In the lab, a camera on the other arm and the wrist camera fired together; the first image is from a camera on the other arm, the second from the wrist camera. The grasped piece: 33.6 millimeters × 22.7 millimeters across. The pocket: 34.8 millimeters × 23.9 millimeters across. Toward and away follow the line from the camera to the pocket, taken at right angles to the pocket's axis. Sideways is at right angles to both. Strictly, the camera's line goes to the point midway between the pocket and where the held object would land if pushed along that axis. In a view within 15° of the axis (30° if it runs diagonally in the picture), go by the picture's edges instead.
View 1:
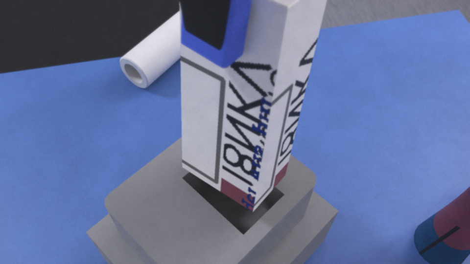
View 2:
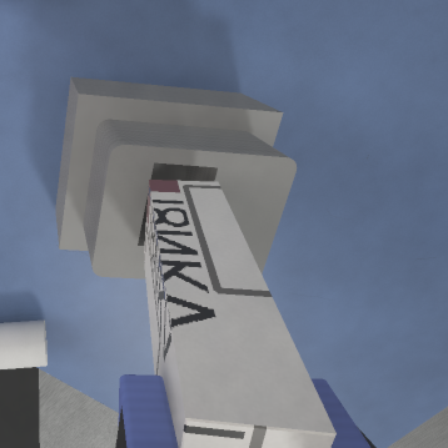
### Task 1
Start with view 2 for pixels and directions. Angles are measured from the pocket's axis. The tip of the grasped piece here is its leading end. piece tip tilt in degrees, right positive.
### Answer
11

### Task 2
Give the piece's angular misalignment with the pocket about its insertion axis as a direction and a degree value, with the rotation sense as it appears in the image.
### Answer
anticlockwise 8 deg

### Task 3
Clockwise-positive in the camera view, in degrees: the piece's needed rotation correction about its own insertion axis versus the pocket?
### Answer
8°

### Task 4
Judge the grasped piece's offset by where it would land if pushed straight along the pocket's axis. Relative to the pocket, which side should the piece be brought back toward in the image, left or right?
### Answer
Right
